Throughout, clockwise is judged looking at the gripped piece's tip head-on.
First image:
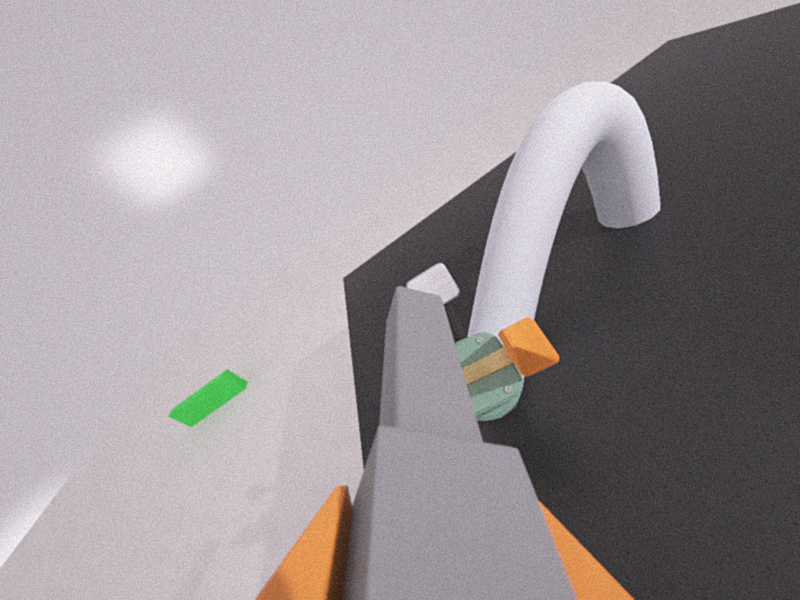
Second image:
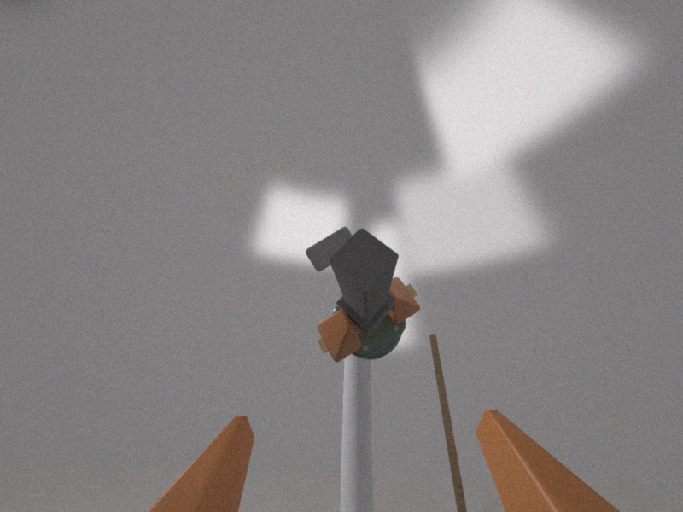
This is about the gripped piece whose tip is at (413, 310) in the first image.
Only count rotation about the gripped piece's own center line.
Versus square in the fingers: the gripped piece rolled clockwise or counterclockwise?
counterclockwise

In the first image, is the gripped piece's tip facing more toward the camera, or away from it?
away
